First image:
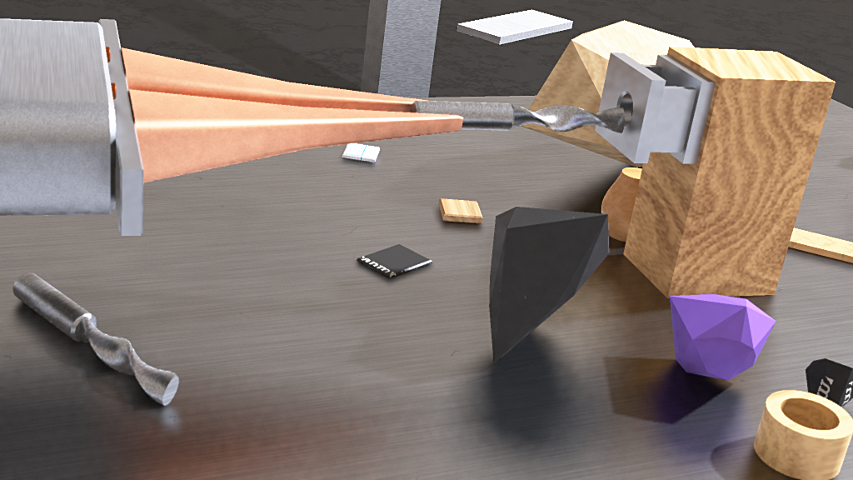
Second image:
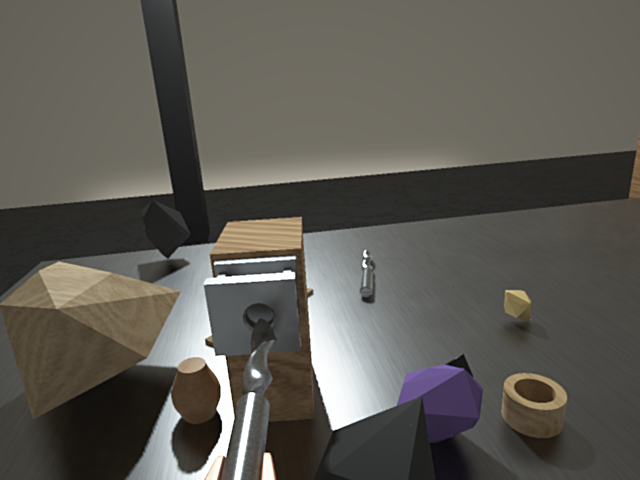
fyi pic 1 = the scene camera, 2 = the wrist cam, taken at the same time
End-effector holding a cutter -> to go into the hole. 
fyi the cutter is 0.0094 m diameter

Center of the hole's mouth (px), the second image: [259, 318]
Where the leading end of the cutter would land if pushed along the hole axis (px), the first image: [625, 120]
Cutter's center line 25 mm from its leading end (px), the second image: [259, 366]
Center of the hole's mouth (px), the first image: [624, 108]
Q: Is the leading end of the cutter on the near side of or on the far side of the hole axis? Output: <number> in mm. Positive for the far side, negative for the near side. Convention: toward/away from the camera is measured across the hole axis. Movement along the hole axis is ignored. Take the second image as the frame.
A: 3.1
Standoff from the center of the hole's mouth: 1.4 mm
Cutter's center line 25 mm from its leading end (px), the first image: [558, 118]
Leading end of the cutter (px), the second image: [265, 328]
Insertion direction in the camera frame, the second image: [-0.02, -0.32, 0.95]
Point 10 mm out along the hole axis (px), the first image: [599, 107]
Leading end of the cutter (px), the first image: [621, 120]
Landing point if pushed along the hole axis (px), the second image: [266, 326]
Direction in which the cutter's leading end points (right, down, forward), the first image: [0.95, -0.01, 0.31]
